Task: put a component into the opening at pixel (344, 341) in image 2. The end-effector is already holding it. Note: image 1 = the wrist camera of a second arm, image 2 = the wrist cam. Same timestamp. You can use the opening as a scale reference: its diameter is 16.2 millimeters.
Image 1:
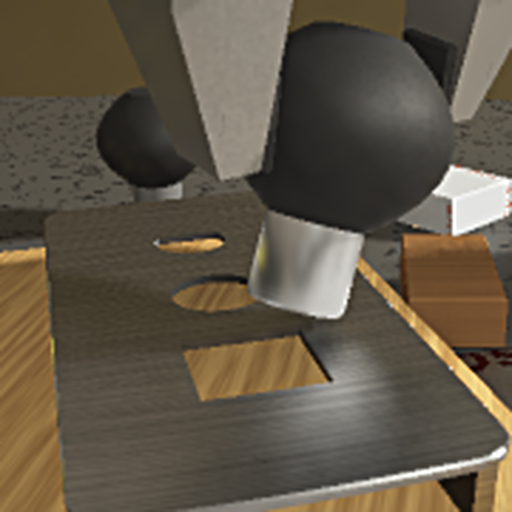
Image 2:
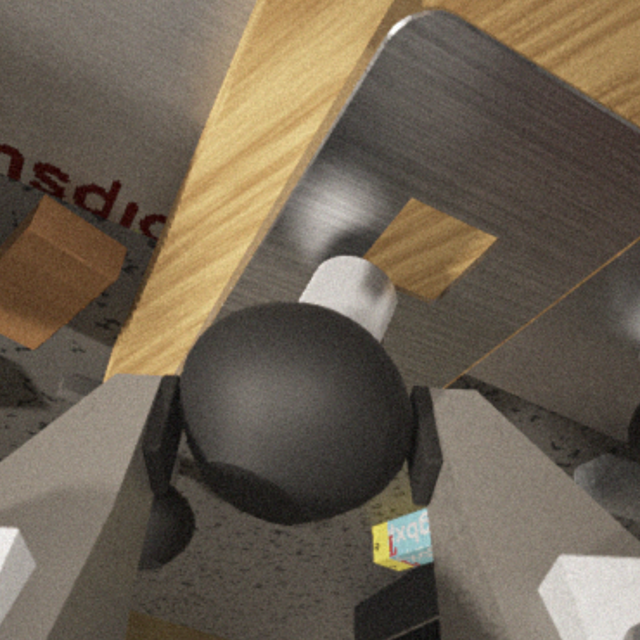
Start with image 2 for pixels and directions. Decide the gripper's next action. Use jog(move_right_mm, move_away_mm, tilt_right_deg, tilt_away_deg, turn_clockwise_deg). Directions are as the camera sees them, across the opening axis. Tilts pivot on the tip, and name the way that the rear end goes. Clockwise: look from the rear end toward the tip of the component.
jog(-2.5, 20.5, 21, 2, 0)
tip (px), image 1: (294, 303)
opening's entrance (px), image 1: (216, 291)
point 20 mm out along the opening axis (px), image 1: (210, 180)
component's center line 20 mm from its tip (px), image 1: (326, 178)
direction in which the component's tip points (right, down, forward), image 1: [-0.24, 0.97, 0.11]
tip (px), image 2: (356, 288)
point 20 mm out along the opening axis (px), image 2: (346, 423)
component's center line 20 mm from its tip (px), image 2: (313, 371)
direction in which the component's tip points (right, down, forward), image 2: [0.40, -0.72, 0.57]
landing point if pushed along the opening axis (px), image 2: (355, 271)
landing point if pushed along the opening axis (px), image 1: (294, 329)

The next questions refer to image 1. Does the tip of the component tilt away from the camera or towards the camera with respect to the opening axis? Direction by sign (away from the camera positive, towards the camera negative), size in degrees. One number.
-14

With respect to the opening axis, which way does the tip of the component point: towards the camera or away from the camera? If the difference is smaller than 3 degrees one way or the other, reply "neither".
towards
